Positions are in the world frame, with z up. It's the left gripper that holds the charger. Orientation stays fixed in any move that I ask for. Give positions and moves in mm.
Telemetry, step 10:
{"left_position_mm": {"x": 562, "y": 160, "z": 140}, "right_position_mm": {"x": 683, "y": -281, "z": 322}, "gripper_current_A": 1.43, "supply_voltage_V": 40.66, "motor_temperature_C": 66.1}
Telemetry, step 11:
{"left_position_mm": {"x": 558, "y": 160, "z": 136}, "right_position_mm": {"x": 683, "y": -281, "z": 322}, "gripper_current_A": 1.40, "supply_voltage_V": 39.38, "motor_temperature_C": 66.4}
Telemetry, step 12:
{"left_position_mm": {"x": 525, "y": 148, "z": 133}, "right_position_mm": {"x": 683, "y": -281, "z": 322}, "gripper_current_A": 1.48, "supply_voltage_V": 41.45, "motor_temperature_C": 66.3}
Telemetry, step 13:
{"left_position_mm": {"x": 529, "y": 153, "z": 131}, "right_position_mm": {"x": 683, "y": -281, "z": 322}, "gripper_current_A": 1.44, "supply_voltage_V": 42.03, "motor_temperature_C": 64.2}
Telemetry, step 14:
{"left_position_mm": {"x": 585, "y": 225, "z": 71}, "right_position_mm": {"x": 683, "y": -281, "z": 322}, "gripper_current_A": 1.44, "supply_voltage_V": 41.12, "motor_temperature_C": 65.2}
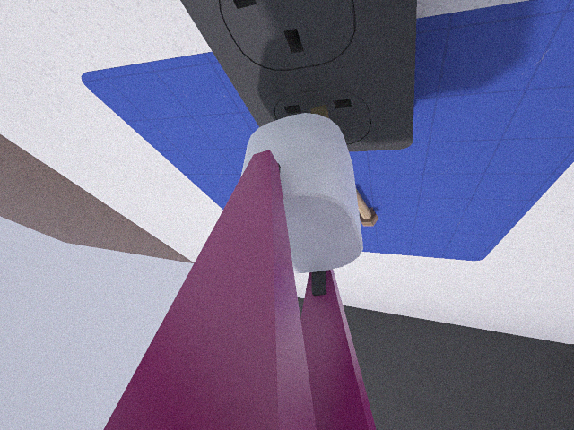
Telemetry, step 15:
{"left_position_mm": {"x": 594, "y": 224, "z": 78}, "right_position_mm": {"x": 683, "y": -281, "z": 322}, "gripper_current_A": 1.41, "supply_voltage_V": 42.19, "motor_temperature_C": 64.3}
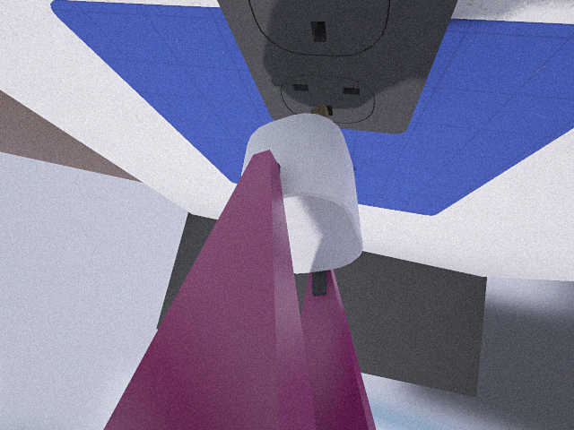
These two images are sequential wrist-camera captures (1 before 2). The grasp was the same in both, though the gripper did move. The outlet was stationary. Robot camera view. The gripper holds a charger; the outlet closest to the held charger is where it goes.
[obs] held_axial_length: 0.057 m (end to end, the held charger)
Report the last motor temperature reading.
64.3 C

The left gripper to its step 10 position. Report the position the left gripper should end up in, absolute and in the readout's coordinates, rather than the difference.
{"x": 562, "y": 160, "z": 140}
